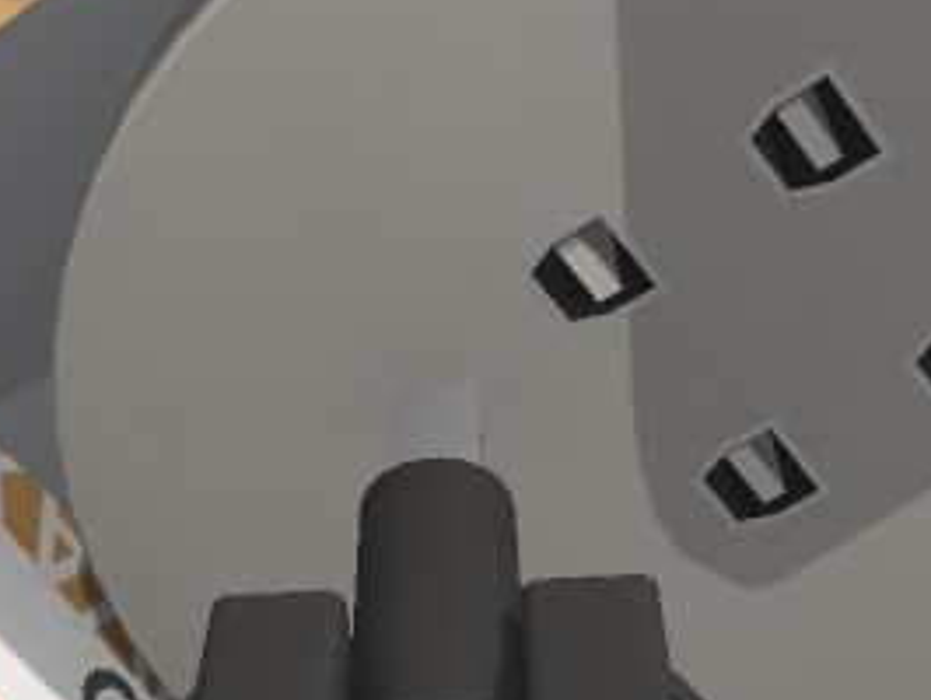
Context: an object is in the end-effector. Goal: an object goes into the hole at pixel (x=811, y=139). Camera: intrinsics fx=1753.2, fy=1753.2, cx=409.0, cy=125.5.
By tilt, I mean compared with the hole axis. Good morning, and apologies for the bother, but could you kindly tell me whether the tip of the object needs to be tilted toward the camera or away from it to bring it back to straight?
Toward
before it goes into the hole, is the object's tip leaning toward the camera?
no
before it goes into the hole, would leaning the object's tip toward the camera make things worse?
no
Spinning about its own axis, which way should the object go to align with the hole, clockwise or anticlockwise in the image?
It should go anticlockwise.
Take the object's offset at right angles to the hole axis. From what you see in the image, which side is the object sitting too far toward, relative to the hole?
The left
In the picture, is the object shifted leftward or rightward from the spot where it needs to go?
It's shifted leftward.
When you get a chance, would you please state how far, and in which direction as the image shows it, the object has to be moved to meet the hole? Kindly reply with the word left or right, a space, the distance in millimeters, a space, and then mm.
right 33.5 mm
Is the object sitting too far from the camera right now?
Yes
